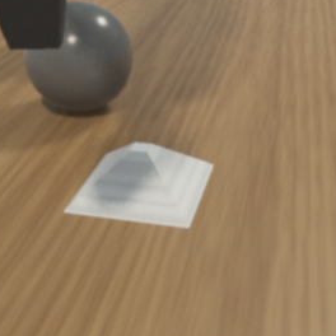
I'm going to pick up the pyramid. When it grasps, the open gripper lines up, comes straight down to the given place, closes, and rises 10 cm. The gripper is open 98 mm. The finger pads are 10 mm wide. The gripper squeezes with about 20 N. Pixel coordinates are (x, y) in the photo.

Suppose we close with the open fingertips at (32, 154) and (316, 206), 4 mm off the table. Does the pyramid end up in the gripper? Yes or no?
No
